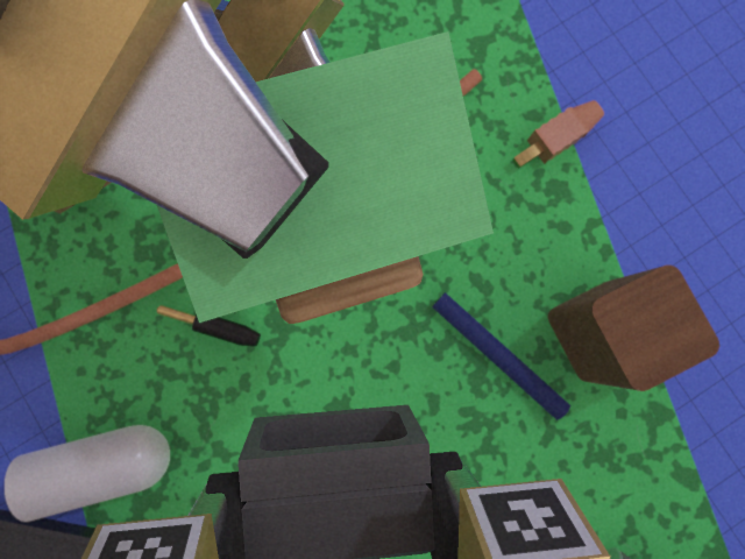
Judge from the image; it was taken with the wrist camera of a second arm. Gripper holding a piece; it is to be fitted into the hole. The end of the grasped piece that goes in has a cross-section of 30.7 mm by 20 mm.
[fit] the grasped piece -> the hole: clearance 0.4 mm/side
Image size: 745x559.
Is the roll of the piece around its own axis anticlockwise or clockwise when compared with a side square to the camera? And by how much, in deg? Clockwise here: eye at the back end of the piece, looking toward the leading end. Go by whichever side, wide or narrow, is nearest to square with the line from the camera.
3.2 degrees anticlockwise

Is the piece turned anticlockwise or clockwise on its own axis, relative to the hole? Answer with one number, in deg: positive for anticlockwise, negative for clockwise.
2.7

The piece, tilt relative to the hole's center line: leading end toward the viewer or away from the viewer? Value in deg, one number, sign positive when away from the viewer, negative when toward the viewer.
9.0

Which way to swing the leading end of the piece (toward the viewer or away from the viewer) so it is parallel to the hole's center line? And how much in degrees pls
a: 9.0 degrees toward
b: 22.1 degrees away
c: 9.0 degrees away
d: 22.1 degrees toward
a

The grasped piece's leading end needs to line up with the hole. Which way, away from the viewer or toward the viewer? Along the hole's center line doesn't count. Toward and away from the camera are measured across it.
away

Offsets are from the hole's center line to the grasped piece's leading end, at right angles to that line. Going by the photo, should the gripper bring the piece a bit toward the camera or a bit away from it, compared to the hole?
A bit away from the camera, 1.6 mm.

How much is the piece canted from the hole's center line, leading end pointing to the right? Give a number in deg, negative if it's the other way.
12.6

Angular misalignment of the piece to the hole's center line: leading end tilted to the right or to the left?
right

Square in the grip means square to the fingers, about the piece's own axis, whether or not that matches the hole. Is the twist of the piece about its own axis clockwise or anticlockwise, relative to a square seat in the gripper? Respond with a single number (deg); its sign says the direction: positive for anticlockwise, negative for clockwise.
22.3
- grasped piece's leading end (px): (351, 294)
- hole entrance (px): (333, 429)
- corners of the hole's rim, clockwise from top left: (266, 420), (397, 409), (410, 438), (256, 452)
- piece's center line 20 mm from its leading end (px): (325, 206)
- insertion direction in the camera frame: [0.06, 1.00, 0.06]
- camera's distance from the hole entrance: 13.1 cm
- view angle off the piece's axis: 75.7 degrees
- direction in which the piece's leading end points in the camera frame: [0.26, 0.94, 0.23]
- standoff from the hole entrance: 30.1 mm
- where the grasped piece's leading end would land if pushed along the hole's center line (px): (359, 429)
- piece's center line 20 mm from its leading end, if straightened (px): (345, 202)
